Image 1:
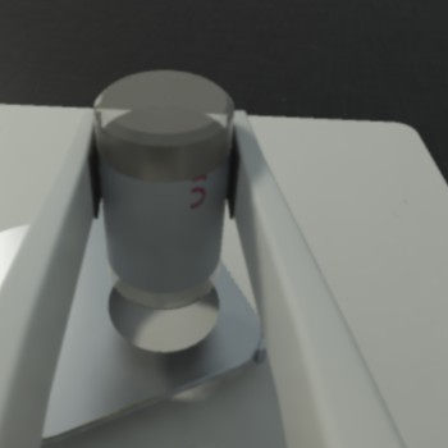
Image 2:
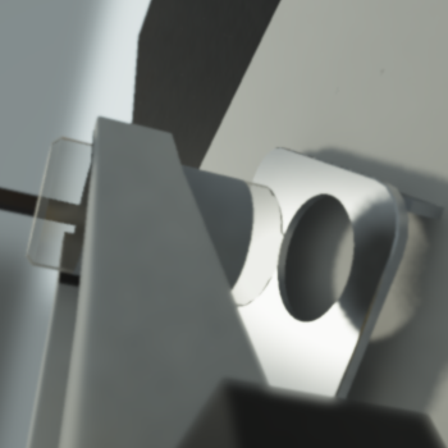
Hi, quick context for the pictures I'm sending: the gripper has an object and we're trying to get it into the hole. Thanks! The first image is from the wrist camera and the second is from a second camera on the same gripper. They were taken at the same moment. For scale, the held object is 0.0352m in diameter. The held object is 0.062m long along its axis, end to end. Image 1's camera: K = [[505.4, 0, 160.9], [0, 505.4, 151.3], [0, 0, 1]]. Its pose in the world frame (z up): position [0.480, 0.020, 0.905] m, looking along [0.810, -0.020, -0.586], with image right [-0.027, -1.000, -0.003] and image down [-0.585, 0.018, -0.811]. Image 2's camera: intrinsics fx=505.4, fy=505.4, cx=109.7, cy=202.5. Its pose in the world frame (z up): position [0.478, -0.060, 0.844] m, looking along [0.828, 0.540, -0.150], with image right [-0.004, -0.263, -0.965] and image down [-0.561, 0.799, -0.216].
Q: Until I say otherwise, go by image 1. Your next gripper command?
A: It's lined up and straight, so push it straight in.
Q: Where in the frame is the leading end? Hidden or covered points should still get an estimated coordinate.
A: [163, 267]
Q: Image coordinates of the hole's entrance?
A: [163, 301]
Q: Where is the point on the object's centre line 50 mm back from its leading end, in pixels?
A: [164, 139]
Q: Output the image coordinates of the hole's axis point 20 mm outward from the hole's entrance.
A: [163, 261]
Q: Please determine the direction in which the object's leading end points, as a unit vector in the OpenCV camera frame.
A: [0.00, 0.81, 0.59]
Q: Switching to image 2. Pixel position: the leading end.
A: [254, 246]
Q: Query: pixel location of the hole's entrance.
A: [310, 257]
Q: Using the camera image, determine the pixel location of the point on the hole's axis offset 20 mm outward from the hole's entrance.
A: [247, 243]
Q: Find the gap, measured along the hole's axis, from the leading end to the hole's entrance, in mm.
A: 17.9 mm
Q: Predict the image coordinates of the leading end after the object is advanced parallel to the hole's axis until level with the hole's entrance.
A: [311, 258]
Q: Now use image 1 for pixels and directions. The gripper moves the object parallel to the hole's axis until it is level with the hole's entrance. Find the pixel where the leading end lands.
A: [163, 303]
